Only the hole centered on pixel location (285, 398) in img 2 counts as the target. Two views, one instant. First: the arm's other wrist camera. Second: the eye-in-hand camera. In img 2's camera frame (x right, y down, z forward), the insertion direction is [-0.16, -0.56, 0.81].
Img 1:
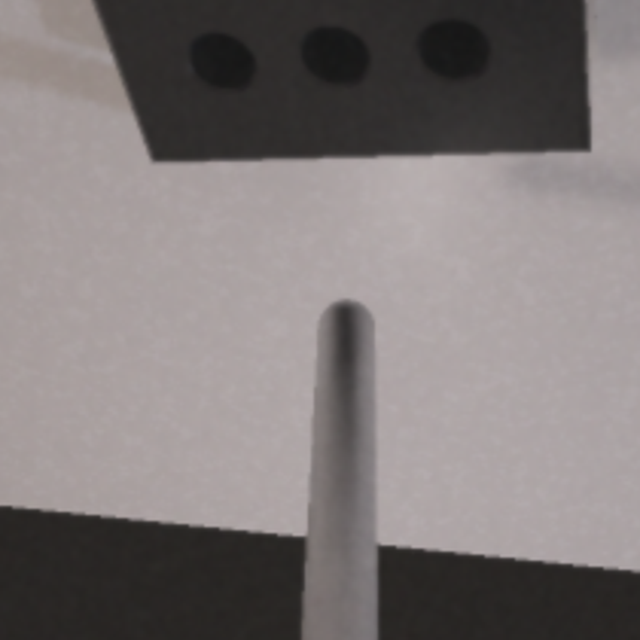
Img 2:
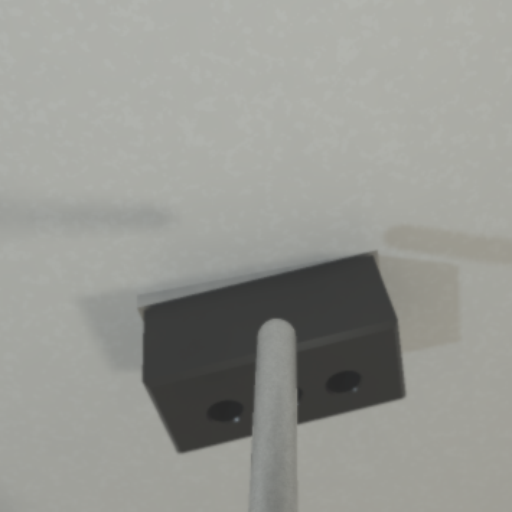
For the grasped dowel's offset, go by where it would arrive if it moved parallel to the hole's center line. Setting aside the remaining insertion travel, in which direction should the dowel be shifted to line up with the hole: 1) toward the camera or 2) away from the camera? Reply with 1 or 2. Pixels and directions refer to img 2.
2

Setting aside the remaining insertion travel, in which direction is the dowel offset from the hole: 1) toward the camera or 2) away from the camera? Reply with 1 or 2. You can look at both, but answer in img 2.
1

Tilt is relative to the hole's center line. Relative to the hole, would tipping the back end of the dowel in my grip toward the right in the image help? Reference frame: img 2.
Yes
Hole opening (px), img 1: [333, 58]
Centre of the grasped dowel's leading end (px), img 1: [347, 306]
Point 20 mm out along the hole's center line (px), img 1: [299, 159]
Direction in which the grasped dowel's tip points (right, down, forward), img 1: [0.00, -0.57, 0.82]
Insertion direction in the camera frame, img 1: [0.16, -0.57, 0.81]
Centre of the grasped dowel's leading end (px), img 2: [277, 323]
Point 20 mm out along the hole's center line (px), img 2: [298, 473]
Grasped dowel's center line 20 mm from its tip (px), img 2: [275, 407]
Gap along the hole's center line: 8.2 mm
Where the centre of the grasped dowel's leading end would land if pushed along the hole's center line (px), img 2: [271, 295]
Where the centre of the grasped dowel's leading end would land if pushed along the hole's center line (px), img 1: [356, 264]

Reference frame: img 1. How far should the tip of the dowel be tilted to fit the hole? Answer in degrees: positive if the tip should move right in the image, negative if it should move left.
+9°

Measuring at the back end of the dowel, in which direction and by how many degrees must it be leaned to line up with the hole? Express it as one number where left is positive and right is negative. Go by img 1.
+9°
